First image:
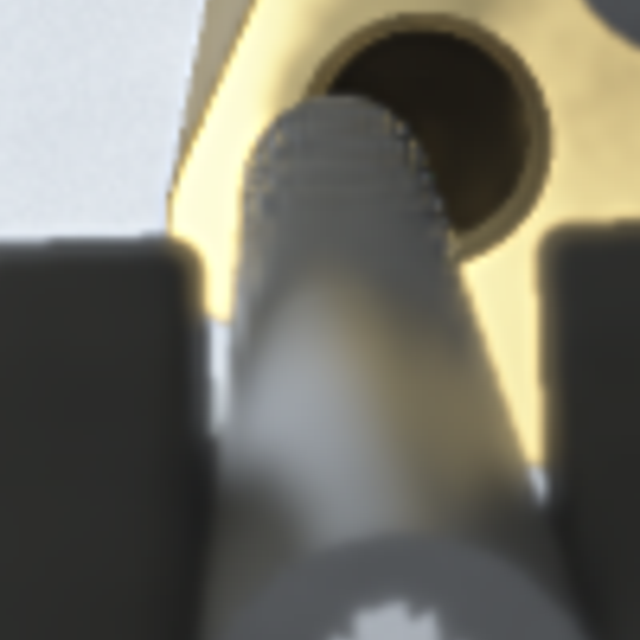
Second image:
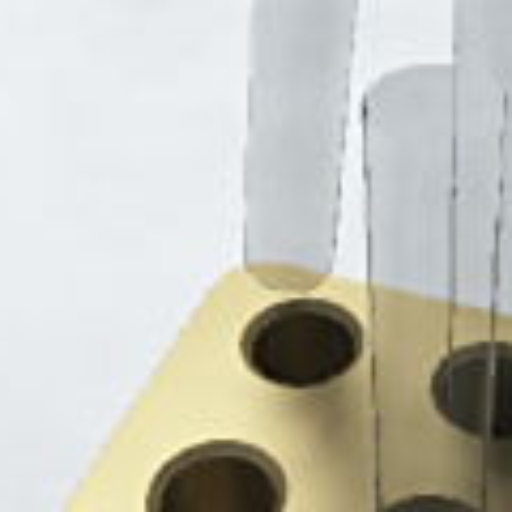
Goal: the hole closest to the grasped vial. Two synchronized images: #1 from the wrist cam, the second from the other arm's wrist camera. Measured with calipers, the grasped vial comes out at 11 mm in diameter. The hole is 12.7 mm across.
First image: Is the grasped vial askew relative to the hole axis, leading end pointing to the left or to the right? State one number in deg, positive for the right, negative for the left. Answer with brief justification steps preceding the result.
Leading end at (335, 191)
50 mm back along its center line: (356, 362)
If it were straight, that would be at (337, 494)
The difference has a component of 18.8 px to the right
At about 23.97 px/mm, that's 18.8 / 23.97 = 0.8 mm
Its rear end leans asin(0.8 / 50) = 1° that way, so its leading end points to the left
Answer: -1
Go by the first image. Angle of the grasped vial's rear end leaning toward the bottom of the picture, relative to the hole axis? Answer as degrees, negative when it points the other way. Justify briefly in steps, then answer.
Leading end at (335, 191)
50 mm back along its center line: (356, 362)
If it were straight, that would be at (337, 494)
The difference has a component of 130.1 px toward the top of the picture
At about 24.03 px/mm, that's 130.1 / 24.03 = 5.4 mm
Its rear end leans asin(5.4 / 50) = 6° that way, so its leading end points toward the bottom of the picture
Answer: -6
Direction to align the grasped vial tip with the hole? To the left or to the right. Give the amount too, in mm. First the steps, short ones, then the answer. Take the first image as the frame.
Leading end at (335, 191), hole at (424, 140)
Gap along the axis ≈ 7.8 mm
Pushed straight in, it lands at (334, 158)
Its miss has a component of 89.1 px to the left
Scale that way ≈ 16.92 px/mm
Offset = 89.1 / 16.92 = 5.3 mm
Answer: Right, 5.3 mm
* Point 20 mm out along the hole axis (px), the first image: (434, 229)
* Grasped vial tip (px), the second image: (288, 264)
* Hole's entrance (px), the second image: (302, 340)
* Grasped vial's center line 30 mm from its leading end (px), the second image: (301, 56)
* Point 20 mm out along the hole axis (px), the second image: (292, 213)
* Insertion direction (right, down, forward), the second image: [0.02, 0.79, 0.61]
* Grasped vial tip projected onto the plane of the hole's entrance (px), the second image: (292, 311)
